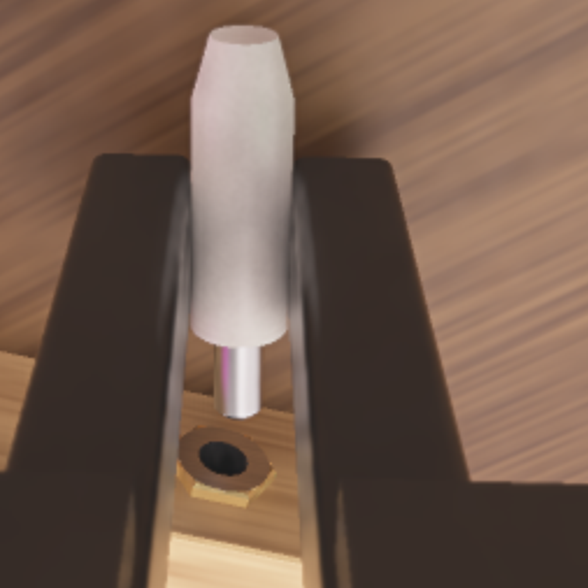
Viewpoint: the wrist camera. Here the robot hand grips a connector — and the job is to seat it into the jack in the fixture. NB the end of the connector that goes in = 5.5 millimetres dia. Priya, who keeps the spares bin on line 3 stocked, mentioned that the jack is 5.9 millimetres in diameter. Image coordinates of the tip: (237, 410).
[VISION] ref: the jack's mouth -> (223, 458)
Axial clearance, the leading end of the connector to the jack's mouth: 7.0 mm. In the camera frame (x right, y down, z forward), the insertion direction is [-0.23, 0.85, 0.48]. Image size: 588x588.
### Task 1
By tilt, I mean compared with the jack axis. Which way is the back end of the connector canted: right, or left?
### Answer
It's canted left.
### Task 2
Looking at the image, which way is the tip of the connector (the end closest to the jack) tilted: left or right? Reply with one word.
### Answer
right
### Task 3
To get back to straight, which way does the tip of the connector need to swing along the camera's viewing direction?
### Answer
Away from the camera
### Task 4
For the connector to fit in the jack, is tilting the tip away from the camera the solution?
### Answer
Yes
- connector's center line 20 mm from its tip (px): (240, 249)
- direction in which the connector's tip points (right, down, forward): [-0.01, 0.92, 0.38]
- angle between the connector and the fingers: 90.0°
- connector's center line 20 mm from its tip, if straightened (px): (282, 264)
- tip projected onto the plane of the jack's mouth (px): (223, 457)
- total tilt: 14.5°
